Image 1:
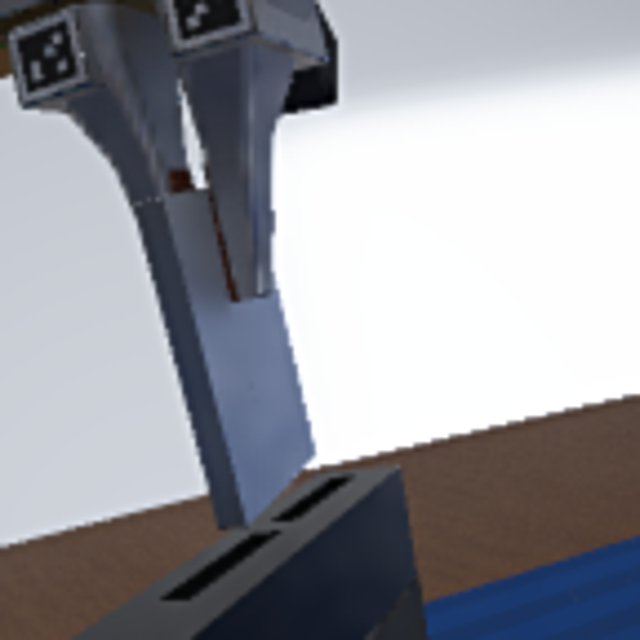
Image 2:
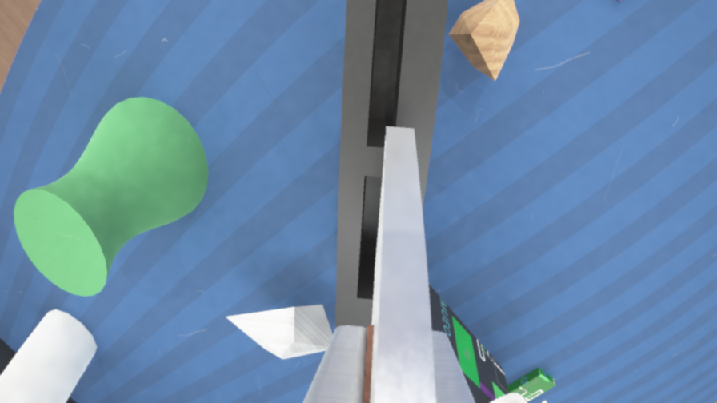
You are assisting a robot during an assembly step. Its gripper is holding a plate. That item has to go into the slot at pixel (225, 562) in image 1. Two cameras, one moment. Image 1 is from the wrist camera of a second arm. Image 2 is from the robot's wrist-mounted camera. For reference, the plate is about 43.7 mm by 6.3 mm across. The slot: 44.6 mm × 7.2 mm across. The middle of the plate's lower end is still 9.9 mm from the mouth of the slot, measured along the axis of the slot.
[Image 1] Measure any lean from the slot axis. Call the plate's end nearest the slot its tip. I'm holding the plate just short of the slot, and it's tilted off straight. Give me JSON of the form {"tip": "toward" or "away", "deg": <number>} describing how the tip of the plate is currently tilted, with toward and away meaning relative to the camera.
{"tip": "away", "deg": 6}
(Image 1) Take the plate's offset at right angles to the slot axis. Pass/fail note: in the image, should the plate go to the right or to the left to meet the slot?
To the left
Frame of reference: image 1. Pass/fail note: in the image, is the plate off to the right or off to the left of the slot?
Off to the right
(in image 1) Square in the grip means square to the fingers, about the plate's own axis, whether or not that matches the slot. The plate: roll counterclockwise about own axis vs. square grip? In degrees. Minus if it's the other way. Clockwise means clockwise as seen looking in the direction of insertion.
1
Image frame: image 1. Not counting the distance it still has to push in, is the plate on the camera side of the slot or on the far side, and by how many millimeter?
On the far side, 15 mm.
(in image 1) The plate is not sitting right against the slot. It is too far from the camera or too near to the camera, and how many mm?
Too far from the camera, by 15 mm.
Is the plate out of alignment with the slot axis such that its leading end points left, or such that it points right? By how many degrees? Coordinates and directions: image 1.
3° right
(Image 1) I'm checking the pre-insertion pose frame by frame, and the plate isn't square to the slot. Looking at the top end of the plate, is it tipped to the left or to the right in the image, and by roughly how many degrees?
To the left, about 3°
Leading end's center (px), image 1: [272, 489]
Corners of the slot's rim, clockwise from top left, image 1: [156, 601], [253, 532], [283, 530], [191, 599]
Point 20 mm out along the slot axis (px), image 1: [205, 465]
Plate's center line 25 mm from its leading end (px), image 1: [244, 377]
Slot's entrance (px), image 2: [372, 244]
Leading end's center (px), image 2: [392, 205]
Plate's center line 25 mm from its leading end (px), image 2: [391, 276]
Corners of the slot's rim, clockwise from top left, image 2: [364, 175], [391, 177], [378, 299], [356, 298]
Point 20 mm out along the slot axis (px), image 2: [369, 288]
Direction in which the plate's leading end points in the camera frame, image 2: [0.06, -0.58, 0.81]
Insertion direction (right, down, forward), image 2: [0.05, -0.48, 0.87]
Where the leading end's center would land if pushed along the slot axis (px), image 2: [392, 188]
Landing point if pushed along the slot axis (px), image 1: [280, 534]
